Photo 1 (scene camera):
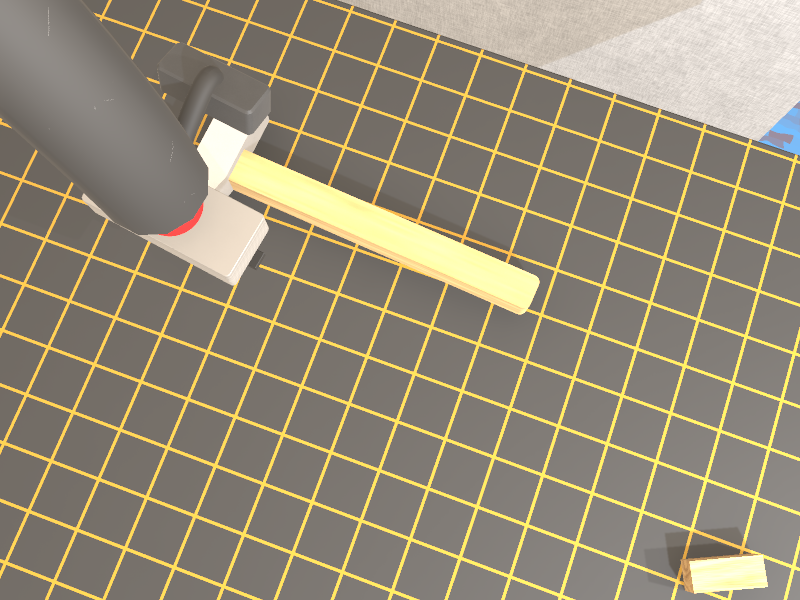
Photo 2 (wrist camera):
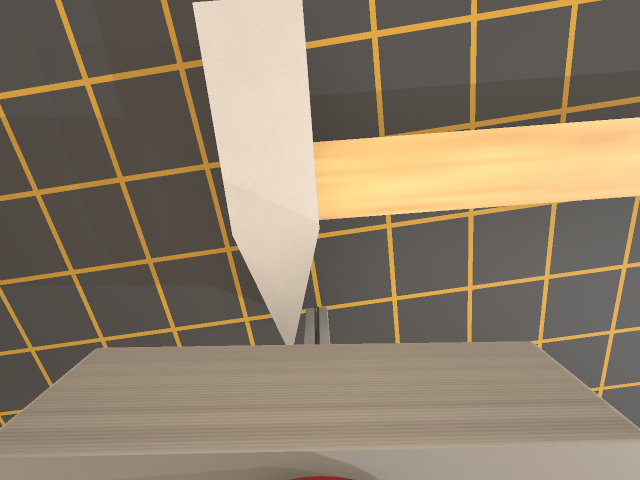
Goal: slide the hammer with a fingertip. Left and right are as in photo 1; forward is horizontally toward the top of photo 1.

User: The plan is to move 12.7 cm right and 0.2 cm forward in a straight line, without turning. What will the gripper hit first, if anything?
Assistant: The hammer
